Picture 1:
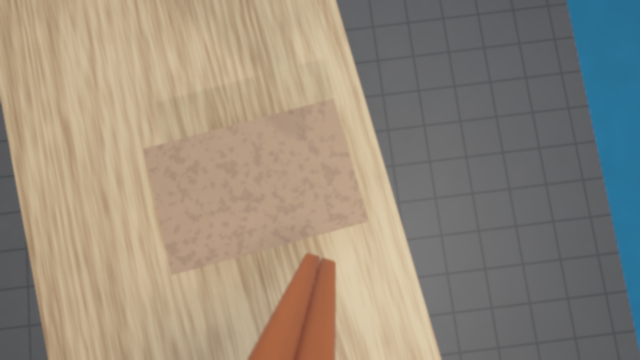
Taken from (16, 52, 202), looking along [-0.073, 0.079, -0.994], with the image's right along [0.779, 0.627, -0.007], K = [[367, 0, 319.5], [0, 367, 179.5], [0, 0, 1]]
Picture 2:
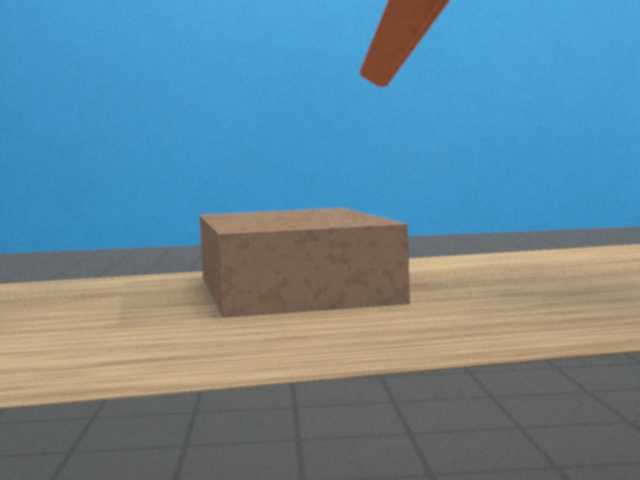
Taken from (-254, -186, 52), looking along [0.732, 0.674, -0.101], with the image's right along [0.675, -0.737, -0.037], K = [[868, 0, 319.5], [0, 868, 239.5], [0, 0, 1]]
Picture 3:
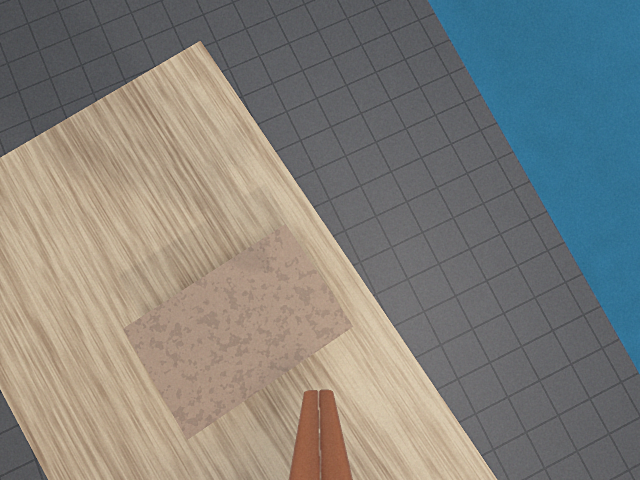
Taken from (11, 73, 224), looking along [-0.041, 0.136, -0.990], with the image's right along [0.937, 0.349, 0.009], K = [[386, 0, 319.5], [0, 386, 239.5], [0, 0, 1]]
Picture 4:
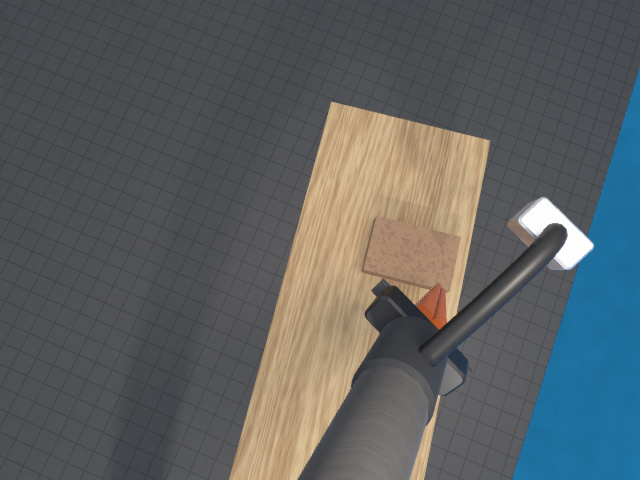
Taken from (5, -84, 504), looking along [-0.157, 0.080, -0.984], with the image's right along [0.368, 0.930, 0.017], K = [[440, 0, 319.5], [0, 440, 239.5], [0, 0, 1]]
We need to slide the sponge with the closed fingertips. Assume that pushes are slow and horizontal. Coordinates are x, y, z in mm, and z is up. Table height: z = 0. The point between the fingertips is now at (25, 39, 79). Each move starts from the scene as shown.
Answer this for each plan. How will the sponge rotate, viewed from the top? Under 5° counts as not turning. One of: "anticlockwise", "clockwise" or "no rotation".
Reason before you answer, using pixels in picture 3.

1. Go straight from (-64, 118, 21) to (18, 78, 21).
Center of mass: (243, 325)
Path: (215, 167) to (332, 291)
Looking along the push, its line passes 47 mm left of the center of mass.
Pushing on the left turns it clockwise.
Answer: clockwise

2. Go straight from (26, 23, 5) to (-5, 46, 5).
Center of mass: (243, 325)
Path: (310, 391) to (271, 330)
Looking along the push, its line passes 10 mm right of the center of mass.
Pushing on the right turns it counterclockwise.
Answer: anticlockwise
